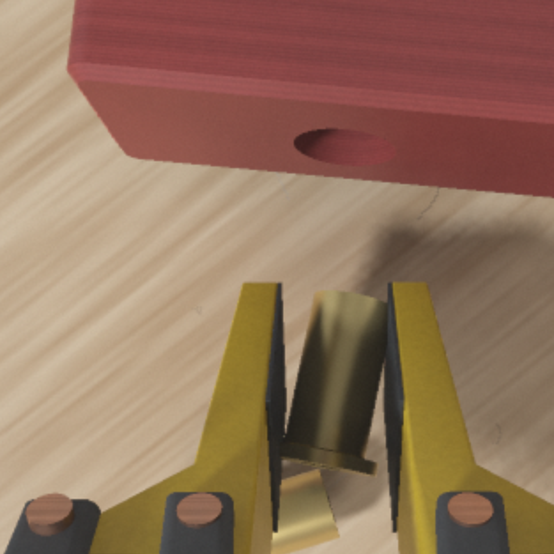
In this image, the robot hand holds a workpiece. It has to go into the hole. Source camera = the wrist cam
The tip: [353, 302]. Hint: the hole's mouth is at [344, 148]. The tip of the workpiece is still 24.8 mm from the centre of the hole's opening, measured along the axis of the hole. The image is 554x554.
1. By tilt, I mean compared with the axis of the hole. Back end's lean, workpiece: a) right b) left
b

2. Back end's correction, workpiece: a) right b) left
a

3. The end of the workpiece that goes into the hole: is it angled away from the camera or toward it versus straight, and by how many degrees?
Away from the camera, 3°

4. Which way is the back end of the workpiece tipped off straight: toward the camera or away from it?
The back end is tipped toward the camera.

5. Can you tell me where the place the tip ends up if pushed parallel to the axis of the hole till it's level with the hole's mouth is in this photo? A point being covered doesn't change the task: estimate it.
[368, 146]

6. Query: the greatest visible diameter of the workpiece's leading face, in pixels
81 px

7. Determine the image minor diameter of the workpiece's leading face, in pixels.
18 px

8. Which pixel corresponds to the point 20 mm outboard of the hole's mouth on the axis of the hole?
[333, 272]

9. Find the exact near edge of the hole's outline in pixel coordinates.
[345, 129]

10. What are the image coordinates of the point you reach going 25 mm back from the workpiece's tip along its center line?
[321, 462]

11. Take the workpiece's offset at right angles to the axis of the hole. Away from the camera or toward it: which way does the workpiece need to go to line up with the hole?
away

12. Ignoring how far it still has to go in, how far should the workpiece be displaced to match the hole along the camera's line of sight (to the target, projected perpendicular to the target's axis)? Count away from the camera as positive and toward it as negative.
+2 mm

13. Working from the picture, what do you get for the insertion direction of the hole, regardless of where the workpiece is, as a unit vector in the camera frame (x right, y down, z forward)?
[0.09, -0.99, 0.08]
